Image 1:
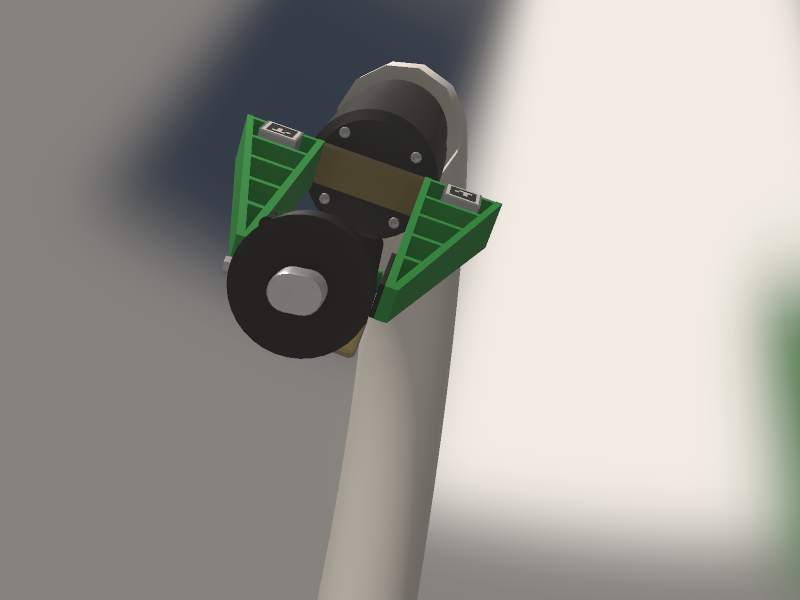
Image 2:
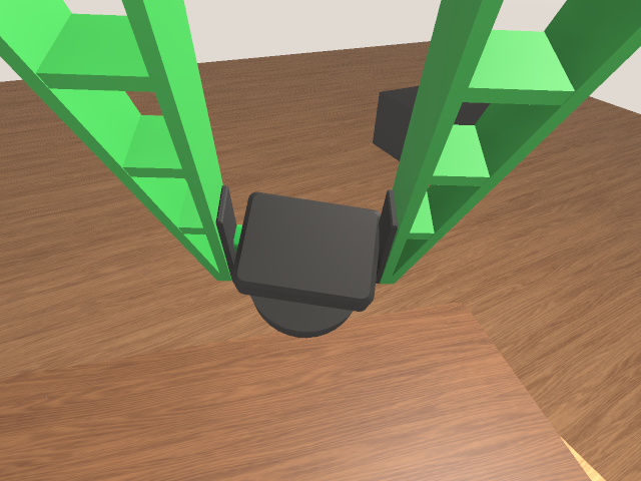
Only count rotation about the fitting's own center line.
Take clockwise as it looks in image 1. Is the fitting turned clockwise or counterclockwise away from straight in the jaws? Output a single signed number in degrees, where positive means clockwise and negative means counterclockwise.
-7
